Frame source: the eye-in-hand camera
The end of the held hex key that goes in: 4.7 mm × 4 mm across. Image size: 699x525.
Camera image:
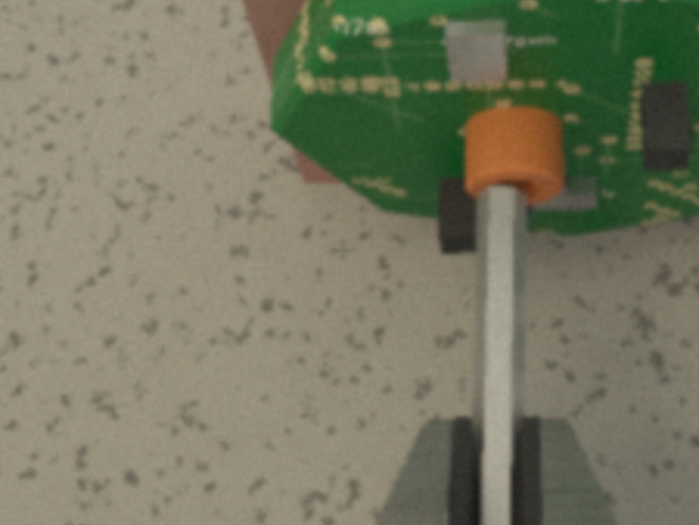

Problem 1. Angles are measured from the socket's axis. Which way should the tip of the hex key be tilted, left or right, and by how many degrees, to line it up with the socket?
Left, 2 degrees

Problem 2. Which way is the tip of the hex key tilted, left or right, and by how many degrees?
Right, 2 degrees

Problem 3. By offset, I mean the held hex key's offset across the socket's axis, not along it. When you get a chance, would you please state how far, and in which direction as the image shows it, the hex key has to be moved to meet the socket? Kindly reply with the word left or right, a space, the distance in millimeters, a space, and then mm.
right 1.3 mm
